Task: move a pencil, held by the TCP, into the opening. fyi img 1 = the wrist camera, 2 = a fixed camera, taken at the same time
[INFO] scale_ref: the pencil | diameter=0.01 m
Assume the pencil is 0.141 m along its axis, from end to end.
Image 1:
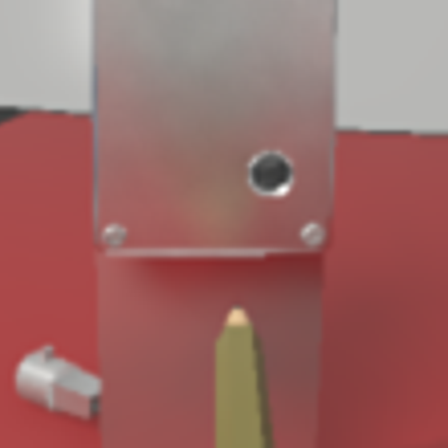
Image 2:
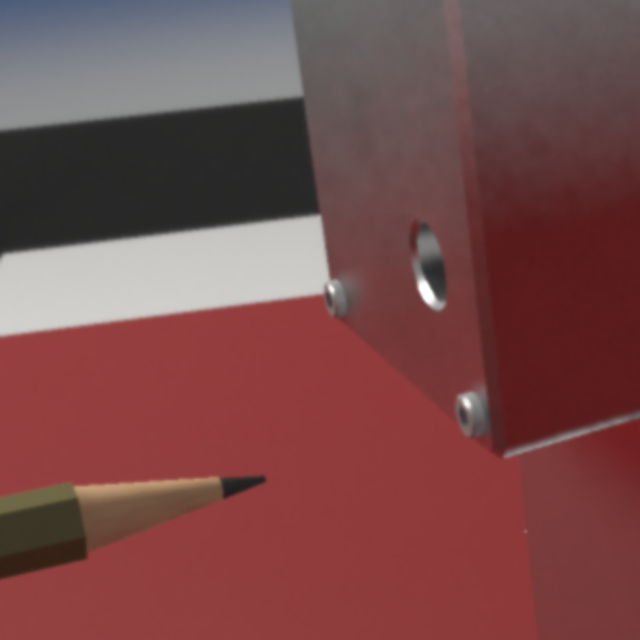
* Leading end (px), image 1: (237, 306)
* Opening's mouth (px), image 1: (270, 173)
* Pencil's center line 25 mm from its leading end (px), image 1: (239, 343)
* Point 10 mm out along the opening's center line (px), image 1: (274, 184)
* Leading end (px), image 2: (264, 478)
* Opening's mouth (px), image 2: (427, 264)
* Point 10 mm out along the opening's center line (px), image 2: (354, 281)
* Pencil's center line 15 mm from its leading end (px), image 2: (150, 504)
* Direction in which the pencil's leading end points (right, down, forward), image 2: [0.89, -0.17, 0.42]
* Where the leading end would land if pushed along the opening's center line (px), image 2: (424, 433)
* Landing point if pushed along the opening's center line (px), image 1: (232, 274)

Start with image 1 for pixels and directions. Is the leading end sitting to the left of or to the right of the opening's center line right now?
Left

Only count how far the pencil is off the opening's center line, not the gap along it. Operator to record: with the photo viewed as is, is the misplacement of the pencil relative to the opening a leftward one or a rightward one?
Leftward

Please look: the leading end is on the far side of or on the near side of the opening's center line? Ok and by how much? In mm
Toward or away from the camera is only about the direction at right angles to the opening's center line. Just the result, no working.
25.1 mm to the far side

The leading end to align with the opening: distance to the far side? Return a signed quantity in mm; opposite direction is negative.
-25.1

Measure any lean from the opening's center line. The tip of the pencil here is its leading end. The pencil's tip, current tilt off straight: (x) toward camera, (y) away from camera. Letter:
y

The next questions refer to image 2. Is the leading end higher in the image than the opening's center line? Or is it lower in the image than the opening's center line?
Lower

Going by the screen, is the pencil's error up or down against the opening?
The error is down on the screen.
